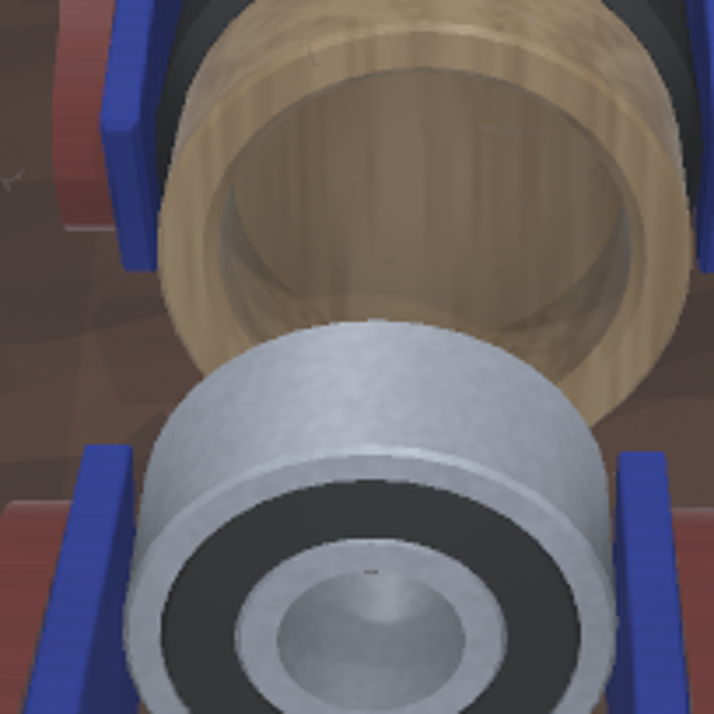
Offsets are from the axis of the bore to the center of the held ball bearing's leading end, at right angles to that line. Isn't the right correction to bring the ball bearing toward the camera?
Yes
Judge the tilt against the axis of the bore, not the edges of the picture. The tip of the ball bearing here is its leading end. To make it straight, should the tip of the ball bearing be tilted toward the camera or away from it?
The tip should be tilted 3.6° away from the camera.
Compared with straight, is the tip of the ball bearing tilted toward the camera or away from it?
The tip is tilted 3.6° toward the camera.
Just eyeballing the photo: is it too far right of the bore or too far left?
It's too far left.
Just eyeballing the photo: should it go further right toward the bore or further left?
It should go further right.
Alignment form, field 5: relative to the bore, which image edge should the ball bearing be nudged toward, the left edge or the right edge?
Right edge
